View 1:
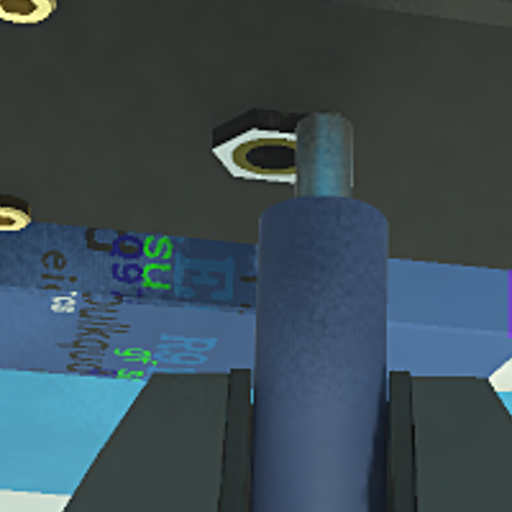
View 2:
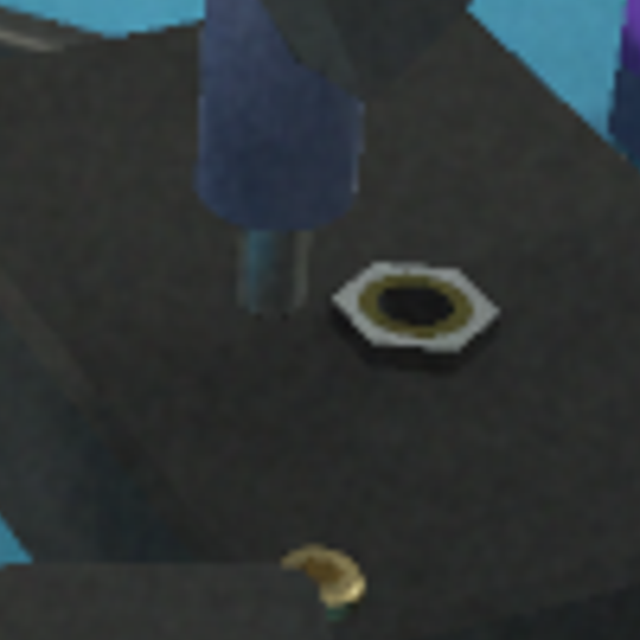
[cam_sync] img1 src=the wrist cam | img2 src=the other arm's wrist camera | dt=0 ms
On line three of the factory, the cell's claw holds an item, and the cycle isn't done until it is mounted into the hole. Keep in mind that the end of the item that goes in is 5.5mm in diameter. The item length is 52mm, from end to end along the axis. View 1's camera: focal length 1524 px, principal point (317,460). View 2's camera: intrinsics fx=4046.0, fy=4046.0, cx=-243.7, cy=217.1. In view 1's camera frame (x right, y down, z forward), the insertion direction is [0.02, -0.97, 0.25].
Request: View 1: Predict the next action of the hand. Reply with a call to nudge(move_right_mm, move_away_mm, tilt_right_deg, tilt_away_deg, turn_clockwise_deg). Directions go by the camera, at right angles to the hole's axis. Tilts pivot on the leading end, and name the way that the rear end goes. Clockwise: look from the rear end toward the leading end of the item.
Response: nudge(-5.0, 10.7, 0, 2, 0)
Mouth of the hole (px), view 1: (274,157)
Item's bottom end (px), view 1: (324,120)
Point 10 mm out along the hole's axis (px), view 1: (272,247)
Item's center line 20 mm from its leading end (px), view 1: (321,313)
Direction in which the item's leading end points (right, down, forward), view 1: [0.02, -0.96, 0.29]
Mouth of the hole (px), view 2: (415,305)
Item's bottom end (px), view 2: (269,304)
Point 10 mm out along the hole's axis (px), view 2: (428,198)
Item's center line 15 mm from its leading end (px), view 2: (279,142)
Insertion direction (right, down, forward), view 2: [-0.01, 0.84, 0.54]
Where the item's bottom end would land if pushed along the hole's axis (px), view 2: (267,316)
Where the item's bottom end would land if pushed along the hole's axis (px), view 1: (325,109)
